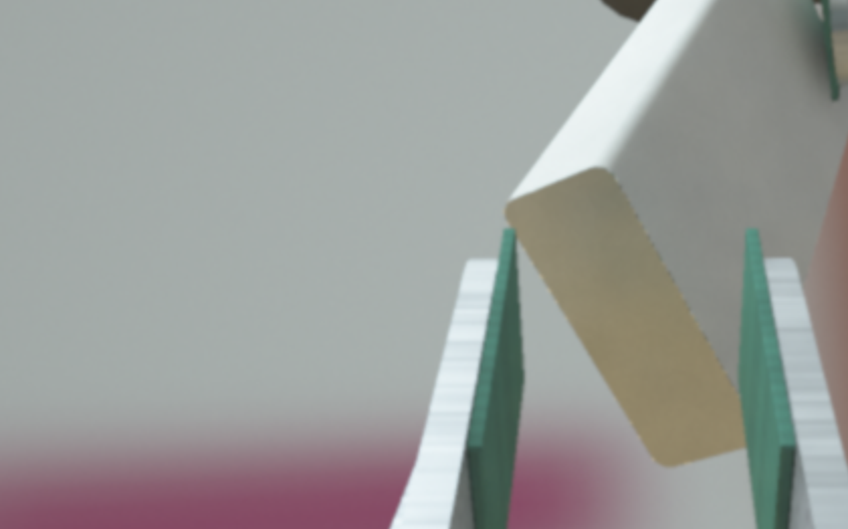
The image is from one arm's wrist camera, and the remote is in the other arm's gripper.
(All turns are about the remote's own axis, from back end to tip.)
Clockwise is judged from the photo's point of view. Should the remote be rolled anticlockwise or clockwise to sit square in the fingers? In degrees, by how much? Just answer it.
clockwise, 18 deg
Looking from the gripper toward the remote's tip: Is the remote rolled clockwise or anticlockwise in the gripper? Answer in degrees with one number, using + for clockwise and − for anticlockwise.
18
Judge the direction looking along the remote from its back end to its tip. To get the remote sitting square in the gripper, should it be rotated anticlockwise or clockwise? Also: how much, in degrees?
anticlockwise, 18 deg
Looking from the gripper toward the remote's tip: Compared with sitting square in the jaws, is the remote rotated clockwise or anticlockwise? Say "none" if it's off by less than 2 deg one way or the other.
clockwise
